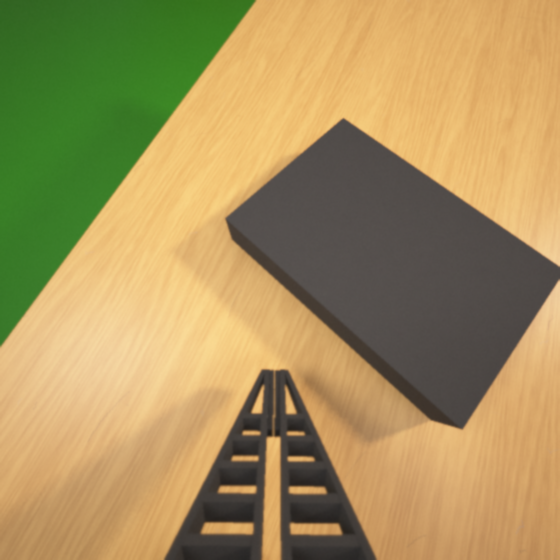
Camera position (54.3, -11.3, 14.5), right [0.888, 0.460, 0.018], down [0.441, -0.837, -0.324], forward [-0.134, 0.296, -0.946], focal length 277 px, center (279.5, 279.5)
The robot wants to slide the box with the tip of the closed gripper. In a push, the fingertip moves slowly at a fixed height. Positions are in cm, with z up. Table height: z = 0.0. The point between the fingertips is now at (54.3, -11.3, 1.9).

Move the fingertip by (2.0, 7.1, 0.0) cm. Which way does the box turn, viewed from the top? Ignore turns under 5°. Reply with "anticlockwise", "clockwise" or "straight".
straight
